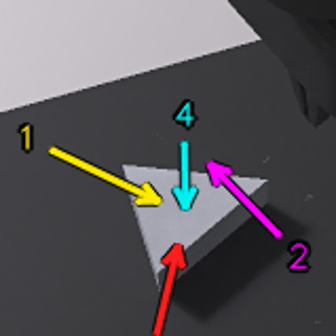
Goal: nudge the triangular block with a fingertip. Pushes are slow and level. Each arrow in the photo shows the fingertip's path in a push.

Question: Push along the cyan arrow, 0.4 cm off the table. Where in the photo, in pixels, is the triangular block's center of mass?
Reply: (183, 216)

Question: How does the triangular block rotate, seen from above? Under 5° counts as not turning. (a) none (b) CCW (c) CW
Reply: a
